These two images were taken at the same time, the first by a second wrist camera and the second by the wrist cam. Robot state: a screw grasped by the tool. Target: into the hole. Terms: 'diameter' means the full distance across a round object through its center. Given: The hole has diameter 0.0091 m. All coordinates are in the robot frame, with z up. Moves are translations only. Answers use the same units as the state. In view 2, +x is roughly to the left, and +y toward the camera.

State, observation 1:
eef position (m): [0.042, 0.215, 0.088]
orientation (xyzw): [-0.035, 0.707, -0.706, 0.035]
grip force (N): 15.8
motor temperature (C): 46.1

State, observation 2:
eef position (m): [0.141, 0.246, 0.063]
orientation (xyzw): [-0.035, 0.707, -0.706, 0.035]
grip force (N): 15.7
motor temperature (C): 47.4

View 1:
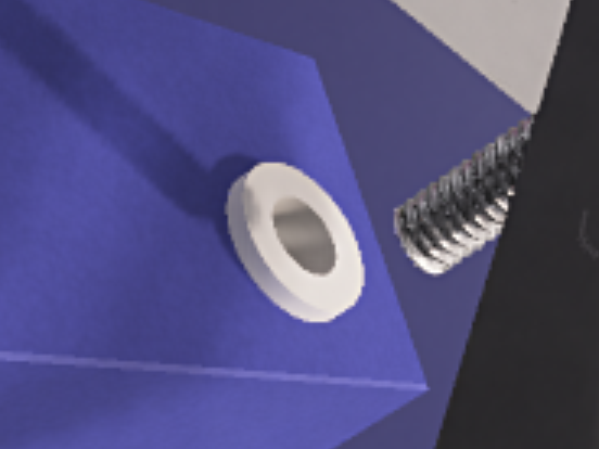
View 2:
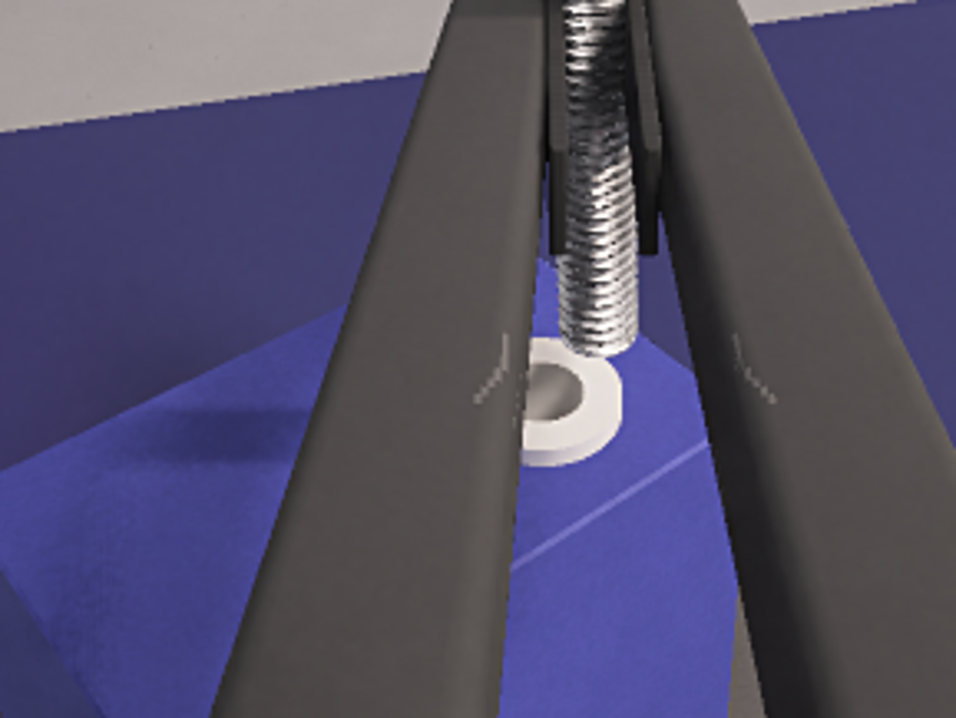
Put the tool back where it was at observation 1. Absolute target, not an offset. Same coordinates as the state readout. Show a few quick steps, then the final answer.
Now at [0.141, 0.246, 0.063]
Move by [-0.099, -0.031, 0.025]
x: 0.141 - 0.099 = 0.042
y: 0.246 - 0.031 = 0.215
z: 0.063 + 0.025 = 0.088
Final answer: [0.042, 0.215, 0.088]
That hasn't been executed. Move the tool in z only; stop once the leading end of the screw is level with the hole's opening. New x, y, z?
[0.141, 0.246, 0.052]
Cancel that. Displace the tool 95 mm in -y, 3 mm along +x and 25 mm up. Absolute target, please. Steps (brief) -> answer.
Now at [0.141, 0.246, 0.063]
Move by [0.003, -0.095, 0.025]
x: 0.141 + 0.003 = 0.144
y: 0.246 - 0.095 = 0.151
z: 0.063 + 0.025 = 0.088
Final answer: [0.144, 0.151, 0.088]
